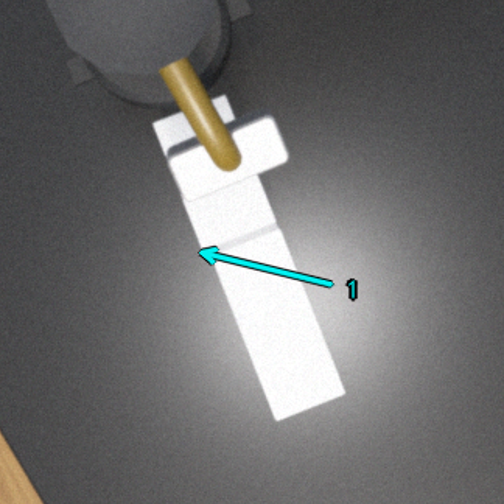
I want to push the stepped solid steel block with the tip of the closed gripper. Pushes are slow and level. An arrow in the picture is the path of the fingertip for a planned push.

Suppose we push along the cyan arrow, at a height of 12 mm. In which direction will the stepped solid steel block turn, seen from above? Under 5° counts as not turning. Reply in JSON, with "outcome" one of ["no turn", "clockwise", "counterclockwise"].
{"outcome": "clockwise"}
